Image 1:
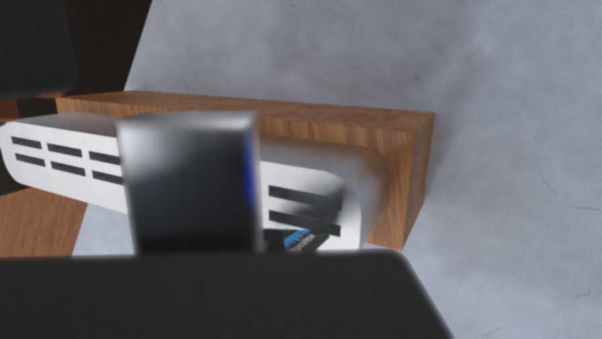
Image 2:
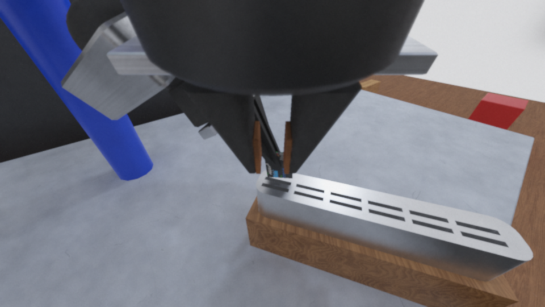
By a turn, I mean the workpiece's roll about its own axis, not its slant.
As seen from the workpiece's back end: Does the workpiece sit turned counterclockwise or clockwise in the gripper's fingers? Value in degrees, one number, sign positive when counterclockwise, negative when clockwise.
8
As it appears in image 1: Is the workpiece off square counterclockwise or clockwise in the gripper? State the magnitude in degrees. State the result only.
8 degrees counterclockwise
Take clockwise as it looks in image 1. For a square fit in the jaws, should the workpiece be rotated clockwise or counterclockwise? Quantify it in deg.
8 degrees clockwise
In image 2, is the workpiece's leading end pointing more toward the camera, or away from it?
Away
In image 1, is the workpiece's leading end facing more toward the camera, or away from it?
Away
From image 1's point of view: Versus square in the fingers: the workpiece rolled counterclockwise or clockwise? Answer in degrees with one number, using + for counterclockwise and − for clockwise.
8
